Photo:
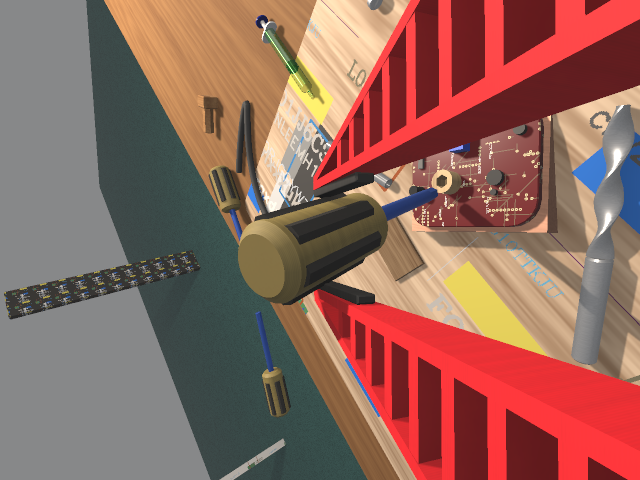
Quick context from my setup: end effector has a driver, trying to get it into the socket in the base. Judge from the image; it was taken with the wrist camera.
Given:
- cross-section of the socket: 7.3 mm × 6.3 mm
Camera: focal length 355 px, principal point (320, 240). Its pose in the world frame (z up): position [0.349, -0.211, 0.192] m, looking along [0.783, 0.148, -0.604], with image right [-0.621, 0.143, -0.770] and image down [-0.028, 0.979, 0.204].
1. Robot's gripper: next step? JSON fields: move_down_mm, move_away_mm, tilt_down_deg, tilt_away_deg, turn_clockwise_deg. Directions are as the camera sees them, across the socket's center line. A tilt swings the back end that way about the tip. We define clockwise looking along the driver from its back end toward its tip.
{"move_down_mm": -7.0, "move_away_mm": -1.2, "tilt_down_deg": -11, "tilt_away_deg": 16, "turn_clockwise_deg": 2}
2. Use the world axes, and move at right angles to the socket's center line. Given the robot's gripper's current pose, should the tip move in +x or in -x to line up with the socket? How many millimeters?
-x, 2.7 mm
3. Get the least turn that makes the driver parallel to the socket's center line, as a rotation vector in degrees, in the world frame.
[15, 13, 3]
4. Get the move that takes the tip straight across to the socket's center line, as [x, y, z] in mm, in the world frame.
[-2.7, -6.4, -1.3]
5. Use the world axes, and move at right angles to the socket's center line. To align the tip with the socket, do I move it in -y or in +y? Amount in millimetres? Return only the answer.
-y, 6.4 mm
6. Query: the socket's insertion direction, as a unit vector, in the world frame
[0.00, 0.21, -0.98]
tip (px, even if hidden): (432, 193)
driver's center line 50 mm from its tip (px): (390, 211)
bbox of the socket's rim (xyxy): [436, 174, 447, 187]
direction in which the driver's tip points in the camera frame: [0.61, -0.25, 0.75]
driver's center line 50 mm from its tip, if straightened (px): (367, 183)
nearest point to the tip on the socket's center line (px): (437, 180)
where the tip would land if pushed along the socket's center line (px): (436, 193)
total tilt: 19.5°
